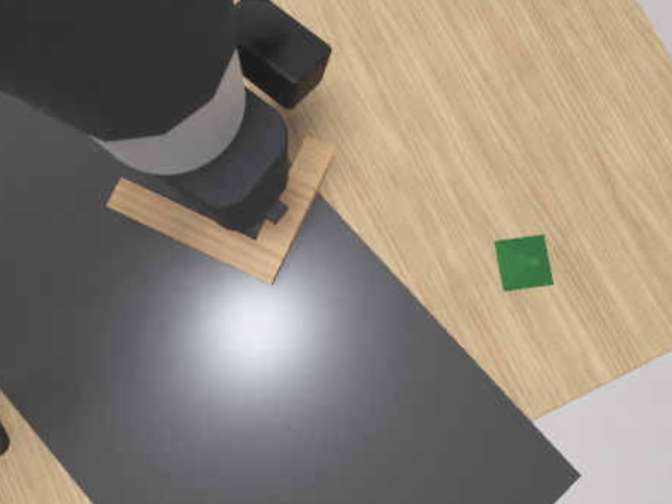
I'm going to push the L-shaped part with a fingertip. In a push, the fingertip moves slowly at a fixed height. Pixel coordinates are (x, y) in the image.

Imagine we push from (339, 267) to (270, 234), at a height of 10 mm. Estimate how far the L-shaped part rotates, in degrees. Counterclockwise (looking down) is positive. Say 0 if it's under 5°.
0

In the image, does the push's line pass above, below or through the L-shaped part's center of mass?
Through it

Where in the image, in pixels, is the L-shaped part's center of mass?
(237, 219)
